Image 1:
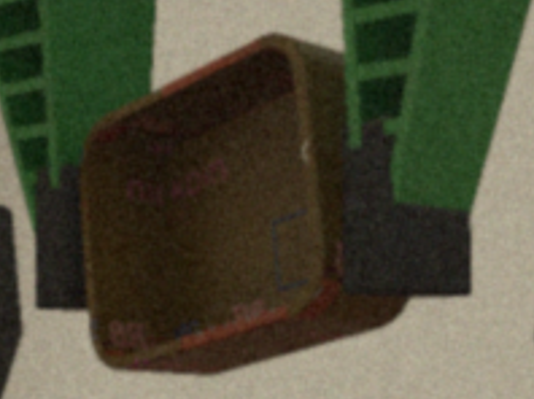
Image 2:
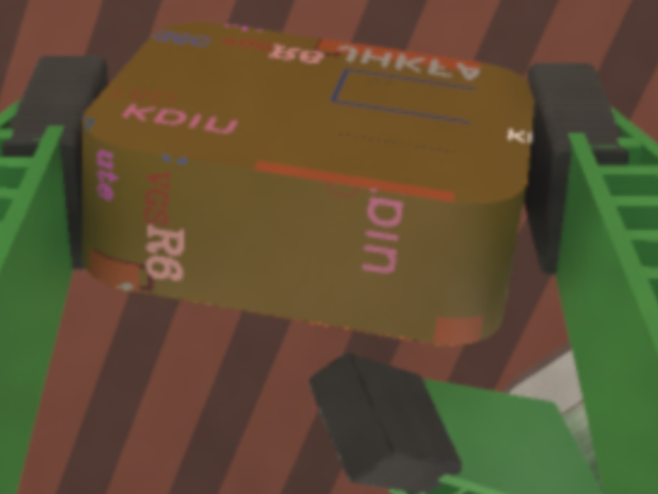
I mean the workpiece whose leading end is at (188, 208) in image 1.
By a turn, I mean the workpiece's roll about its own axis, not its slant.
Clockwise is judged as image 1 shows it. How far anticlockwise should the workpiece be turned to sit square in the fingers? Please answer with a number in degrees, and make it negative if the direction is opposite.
-10
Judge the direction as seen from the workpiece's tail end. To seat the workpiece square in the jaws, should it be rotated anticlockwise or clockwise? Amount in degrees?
10° anticlockwise
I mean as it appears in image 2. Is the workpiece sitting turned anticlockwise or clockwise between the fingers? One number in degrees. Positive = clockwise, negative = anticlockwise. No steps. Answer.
+10
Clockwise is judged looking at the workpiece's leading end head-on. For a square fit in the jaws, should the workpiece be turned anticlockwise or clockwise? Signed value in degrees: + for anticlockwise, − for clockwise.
-10
